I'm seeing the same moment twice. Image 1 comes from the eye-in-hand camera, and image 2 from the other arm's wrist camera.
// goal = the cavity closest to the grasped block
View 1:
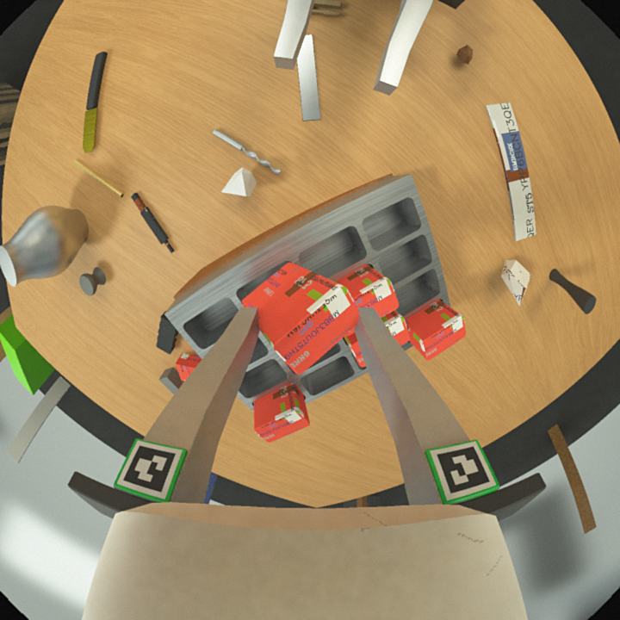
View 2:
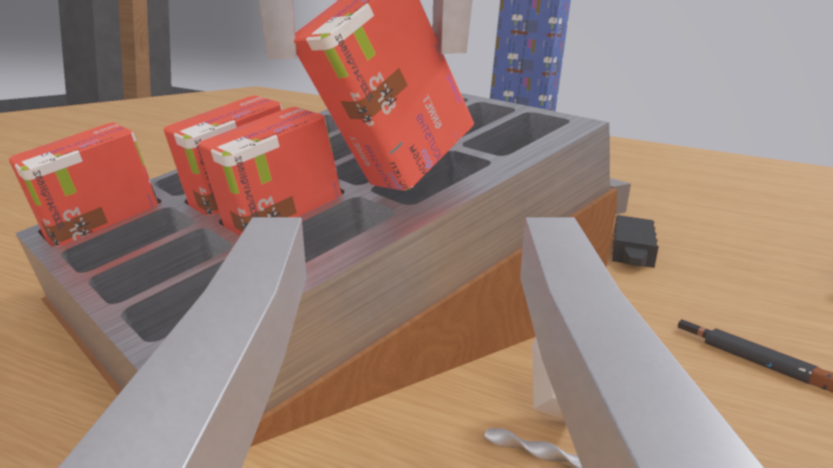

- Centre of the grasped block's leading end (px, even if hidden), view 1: (275, 293)
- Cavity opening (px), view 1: (271, 290)
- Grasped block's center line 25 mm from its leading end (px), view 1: (288, 305)
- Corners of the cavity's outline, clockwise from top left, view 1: (233, 291), (289, 258), (308, 289), (253, 320)
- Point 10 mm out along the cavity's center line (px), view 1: (271, 295)
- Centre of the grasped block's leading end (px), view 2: (422, 153)
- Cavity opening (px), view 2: (431, 175)
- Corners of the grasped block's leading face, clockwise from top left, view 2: (369, 184), (434, 121), (475, 123), (408, 191)
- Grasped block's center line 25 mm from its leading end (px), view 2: (396, 102)
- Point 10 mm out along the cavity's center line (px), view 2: (428, 154)
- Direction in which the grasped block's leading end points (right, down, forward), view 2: [0.40, 0.74, 0.54]
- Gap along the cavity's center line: 11.3 mm
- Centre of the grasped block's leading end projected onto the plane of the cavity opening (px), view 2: (426, 178)
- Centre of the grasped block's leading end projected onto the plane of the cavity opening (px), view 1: (274, 288)
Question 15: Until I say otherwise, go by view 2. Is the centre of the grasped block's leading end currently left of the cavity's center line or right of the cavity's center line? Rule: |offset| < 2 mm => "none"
Left
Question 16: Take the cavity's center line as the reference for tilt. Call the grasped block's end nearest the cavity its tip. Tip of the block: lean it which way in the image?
Left
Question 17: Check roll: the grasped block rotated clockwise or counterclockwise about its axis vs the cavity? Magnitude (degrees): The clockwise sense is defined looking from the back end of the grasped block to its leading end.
4° counterclockwise
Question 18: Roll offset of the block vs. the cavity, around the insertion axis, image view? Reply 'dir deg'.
ccw 4
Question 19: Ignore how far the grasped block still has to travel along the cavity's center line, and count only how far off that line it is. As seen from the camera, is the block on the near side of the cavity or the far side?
near
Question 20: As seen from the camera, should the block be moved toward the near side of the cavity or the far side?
far
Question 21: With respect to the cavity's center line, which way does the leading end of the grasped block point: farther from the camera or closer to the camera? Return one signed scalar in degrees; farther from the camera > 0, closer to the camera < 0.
6
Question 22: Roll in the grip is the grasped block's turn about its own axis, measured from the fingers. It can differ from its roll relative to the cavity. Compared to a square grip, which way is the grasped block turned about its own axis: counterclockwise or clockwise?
Counterclockwise
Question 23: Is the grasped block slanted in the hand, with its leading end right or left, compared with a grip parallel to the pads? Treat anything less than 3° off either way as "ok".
Right
